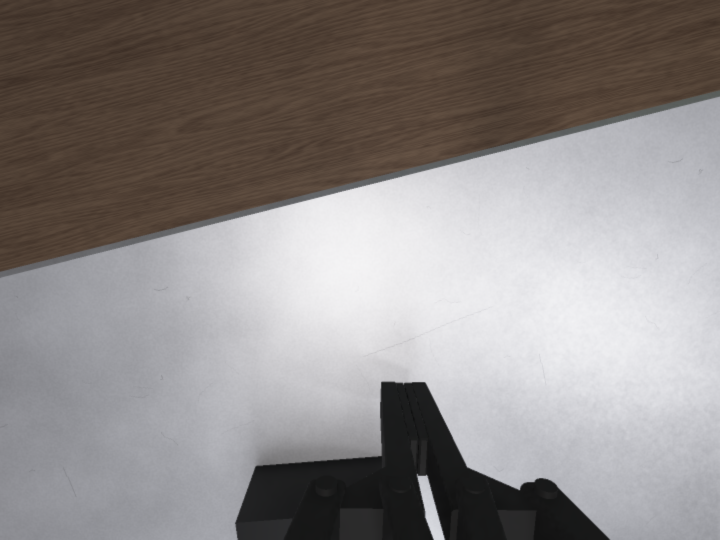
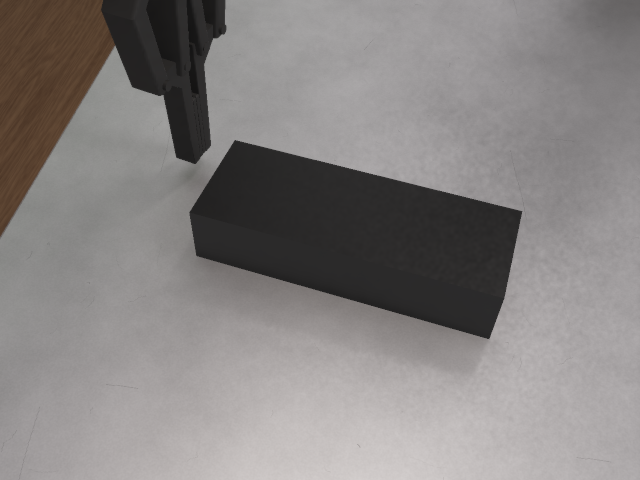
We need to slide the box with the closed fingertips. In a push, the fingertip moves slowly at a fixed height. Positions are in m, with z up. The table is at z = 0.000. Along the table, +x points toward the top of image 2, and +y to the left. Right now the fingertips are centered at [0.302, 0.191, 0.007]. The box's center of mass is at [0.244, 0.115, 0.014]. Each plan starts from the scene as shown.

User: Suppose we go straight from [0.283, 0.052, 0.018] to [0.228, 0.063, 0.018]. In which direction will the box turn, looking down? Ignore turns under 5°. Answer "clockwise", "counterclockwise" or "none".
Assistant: clockwise

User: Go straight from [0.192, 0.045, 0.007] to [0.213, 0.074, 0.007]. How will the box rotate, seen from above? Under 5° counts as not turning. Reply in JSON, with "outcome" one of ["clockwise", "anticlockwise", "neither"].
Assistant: {"outcome": "neither"}

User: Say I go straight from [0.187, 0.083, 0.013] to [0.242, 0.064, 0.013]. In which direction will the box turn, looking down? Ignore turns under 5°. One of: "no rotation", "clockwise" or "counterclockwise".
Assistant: counterclockwise

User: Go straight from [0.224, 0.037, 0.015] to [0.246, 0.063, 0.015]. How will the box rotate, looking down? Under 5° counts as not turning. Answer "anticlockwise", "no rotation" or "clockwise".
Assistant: anticlockwise

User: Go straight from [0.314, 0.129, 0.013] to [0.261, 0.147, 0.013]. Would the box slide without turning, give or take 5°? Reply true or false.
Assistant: false

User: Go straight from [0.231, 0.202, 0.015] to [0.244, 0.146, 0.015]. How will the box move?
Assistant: It slides, and turns clockwise by about 15° (seen from above).

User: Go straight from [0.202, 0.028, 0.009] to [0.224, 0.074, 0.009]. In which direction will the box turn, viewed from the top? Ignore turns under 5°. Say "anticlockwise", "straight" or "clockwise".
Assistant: straight

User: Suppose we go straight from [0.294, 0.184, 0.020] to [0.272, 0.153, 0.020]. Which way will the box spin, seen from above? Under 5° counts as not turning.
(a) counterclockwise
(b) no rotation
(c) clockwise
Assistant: b

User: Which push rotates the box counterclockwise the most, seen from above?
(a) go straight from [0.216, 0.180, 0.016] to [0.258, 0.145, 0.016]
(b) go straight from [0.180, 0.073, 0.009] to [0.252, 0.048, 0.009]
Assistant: (b)

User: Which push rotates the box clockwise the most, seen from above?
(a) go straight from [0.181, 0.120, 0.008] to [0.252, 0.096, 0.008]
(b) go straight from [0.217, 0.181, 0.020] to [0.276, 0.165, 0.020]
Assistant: (b)

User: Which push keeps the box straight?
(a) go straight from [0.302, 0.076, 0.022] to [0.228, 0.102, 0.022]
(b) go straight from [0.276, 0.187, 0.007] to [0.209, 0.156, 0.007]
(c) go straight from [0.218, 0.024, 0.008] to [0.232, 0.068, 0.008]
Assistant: (c)
